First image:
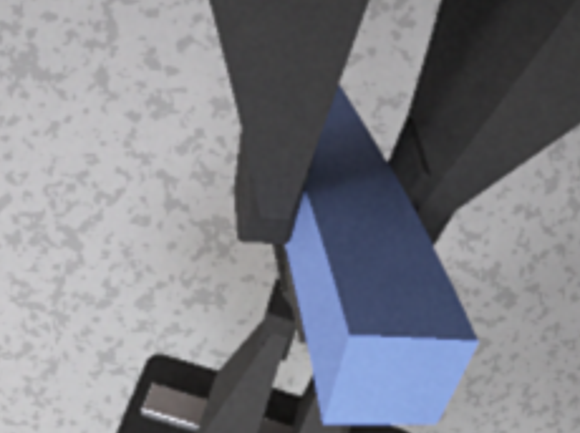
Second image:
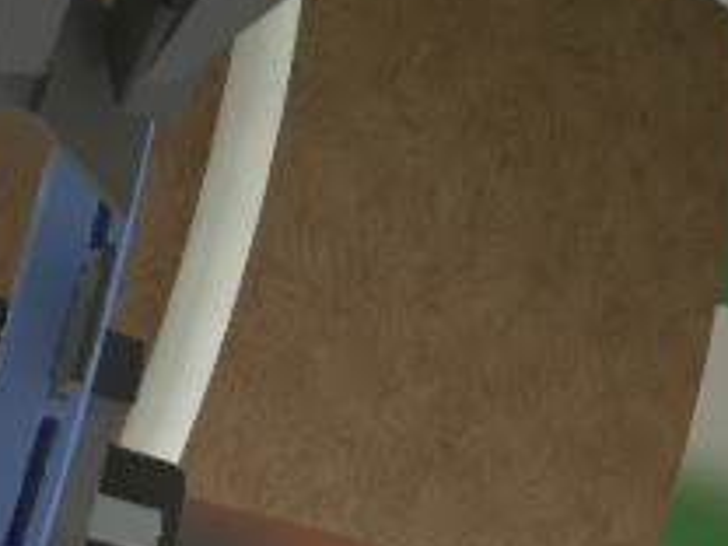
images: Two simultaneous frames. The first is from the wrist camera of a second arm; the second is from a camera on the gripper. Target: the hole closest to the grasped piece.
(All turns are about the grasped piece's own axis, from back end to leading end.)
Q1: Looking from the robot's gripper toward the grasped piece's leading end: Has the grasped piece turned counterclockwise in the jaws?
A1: no

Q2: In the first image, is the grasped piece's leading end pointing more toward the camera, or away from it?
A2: toward

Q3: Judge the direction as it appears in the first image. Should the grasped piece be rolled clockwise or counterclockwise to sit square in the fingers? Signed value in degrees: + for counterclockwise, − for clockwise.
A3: -24
